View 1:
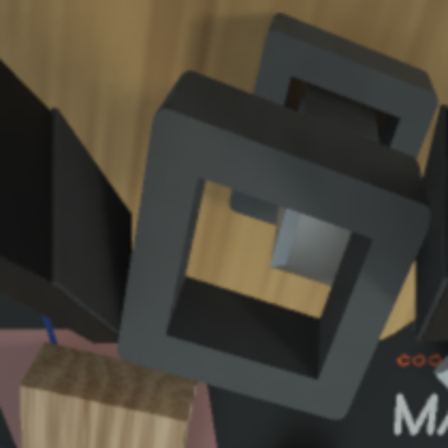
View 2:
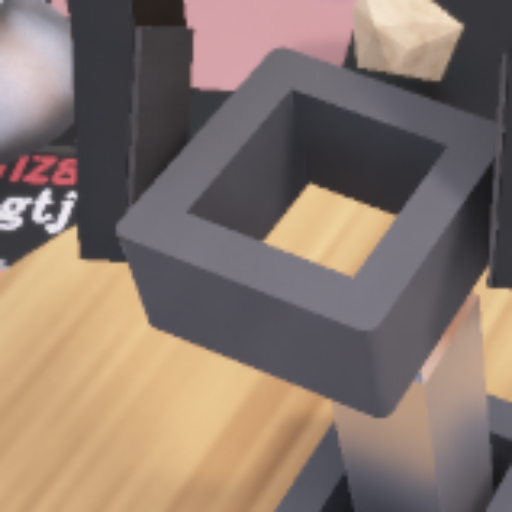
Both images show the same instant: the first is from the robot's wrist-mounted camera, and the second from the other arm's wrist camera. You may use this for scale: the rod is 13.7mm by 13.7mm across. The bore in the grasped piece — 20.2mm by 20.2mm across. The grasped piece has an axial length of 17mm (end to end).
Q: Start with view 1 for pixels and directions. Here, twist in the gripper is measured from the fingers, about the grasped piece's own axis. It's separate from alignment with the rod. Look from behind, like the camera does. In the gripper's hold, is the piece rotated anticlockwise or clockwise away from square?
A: It's rotated clockwise by 20 degrees.
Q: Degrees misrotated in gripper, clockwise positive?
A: +20°
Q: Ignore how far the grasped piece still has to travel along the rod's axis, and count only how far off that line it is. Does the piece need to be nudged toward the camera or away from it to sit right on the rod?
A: Away from it
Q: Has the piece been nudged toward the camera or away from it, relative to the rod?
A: Toward it
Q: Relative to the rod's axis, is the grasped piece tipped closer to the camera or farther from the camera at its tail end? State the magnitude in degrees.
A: 0°
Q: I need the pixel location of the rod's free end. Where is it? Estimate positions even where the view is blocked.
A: [327, 244]
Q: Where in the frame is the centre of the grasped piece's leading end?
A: [273, 233]
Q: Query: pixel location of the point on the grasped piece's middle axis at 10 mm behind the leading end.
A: [268, 265]
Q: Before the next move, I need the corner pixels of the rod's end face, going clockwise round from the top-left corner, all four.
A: [304, 200], [371, 223], [348, 284], [285, 264]
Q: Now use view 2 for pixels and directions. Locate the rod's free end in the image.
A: [399, 309]
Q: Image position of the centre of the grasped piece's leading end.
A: [337, 271]
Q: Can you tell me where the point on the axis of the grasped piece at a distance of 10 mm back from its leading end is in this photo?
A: [327, 216]
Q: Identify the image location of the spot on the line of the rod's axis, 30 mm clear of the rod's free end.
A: [375, 136]
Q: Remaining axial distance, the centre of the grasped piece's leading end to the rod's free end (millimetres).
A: 2.8 mm
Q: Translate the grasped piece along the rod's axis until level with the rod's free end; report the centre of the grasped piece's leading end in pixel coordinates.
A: [340, 285]
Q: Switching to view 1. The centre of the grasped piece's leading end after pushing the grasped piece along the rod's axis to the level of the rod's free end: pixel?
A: [274, 224]
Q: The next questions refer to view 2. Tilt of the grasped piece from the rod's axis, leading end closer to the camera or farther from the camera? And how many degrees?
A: 0°
